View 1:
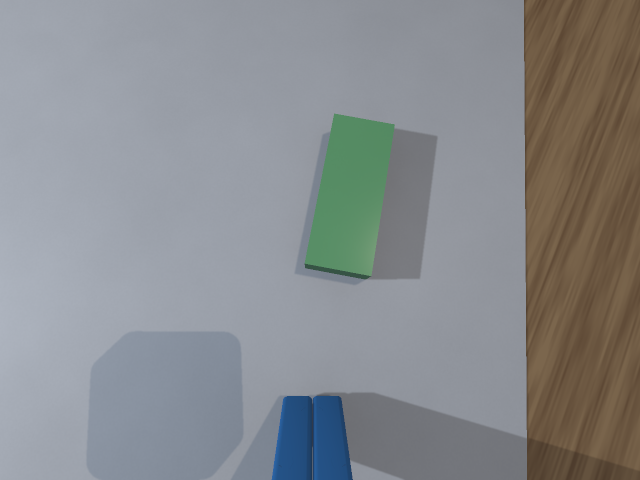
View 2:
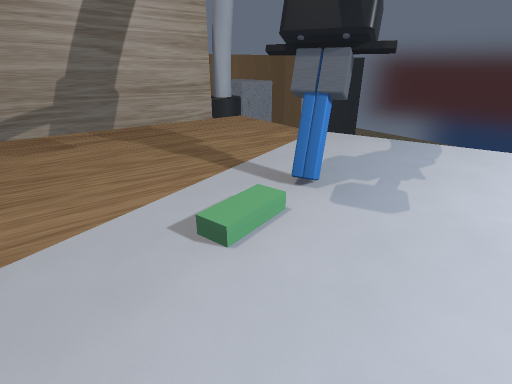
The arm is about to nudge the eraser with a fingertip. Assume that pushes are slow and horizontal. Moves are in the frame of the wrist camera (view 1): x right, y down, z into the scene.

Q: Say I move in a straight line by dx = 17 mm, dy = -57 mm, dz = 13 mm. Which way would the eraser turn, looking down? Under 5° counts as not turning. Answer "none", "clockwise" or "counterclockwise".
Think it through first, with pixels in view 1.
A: The push goes from (312, 417) to (359, 247).
In view 1, it goes mostly up.
The center of mass is at (349, 196).
The push's line passes right of the center of mass.
Pushing up, right of the center of mass, turns it counterclockwise.
Answer: counterclockwise

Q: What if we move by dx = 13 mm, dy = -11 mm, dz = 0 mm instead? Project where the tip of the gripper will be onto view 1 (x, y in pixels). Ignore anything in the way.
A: (351, 385)

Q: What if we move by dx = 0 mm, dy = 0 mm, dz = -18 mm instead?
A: (310, 450)
